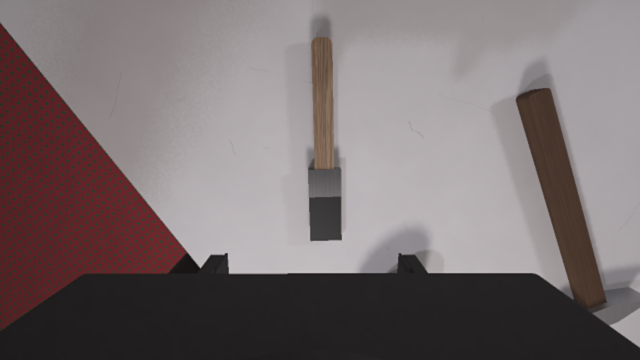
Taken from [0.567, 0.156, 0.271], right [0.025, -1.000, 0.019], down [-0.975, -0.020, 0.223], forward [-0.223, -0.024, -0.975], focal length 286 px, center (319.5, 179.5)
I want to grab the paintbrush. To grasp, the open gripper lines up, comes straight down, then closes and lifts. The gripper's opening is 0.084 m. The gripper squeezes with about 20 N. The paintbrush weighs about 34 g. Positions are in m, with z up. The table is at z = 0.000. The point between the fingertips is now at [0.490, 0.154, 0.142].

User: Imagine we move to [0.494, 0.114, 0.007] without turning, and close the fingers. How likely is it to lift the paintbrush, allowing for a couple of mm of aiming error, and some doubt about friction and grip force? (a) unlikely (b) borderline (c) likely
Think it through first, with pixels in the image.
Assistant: Open fingertips: [312, 192] and [399, 193]
Their height above the table: 0.007 m
Way in: a finger hits the paintbrush at [312, 197].
Answer: a

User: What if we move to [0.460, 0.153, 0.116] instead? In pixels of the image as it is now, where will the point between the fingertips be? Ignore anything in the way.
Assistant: [315, 293]

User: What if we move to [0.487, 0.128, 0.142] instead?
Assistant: [366, 278]

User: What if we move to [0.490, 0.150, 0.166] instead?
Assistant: [325, 302]
